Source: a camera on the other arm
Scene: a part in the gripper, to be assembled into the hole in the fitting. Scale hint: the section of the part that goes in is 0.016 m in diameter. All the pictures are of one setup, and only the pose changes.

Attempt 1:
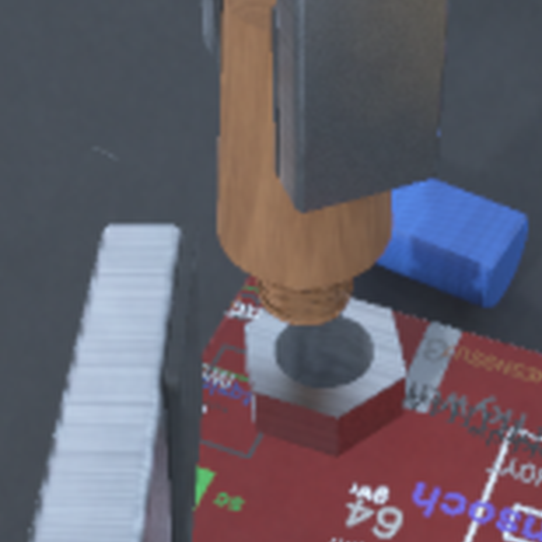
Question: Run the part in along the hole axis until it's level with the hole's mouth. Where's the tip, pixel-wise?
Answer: (305, 340)

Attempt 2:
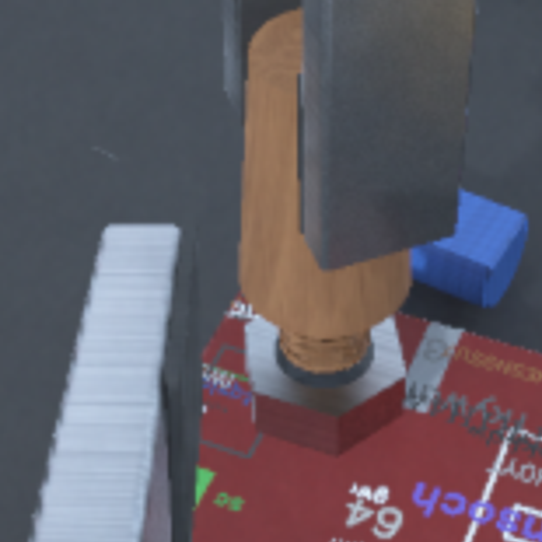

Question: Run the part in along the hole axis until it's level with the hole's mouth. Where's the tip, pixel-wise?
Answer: (324, 349)

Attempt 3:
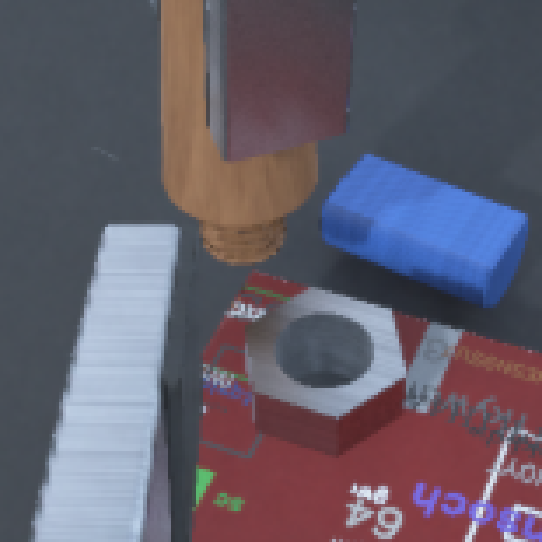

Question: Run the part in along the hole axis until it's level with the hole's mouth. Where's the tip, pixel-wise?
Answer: (243, 237)

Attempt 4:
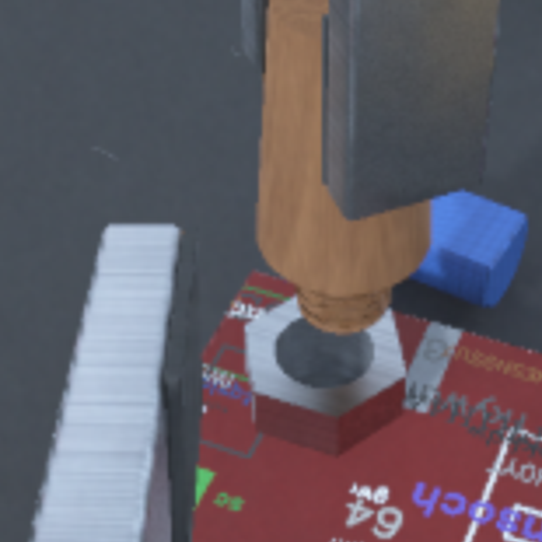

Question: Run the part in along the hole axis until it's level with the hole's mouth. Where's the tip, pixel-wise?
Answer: (341, 344)

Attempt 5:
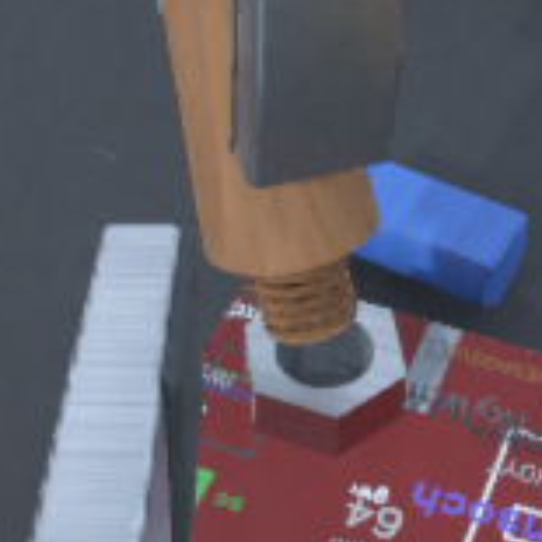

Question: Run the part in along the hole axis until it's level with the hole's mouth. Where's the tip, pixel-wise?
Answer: (311, 379)

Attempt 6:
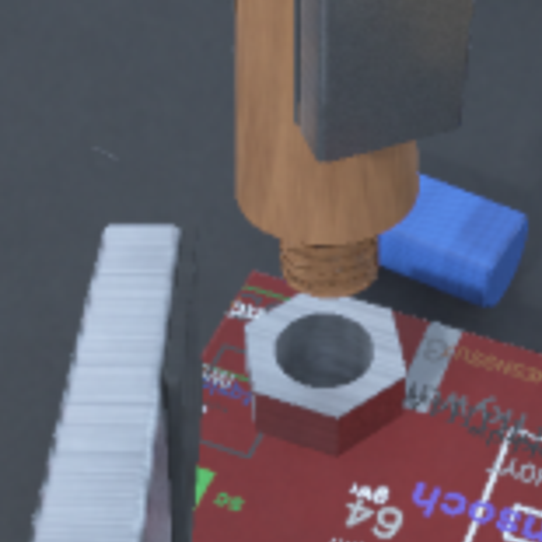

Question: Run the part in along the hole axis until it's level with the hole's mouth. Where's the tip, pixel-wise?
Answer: (328, 358)

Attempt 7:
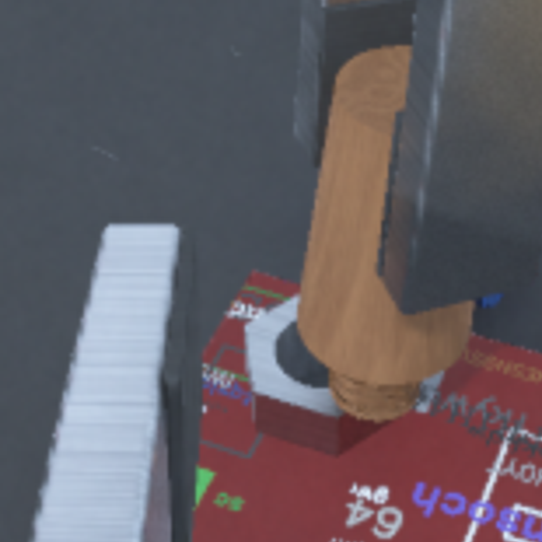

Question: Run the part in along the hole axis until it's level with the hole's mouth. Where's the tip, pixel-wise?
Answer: (374, 390)

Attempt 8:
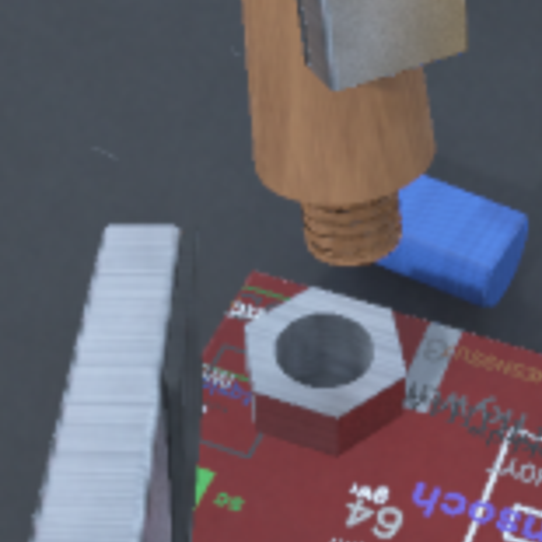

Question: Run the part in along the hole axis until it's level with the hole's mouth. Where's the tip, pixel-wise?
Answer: (351, 340)
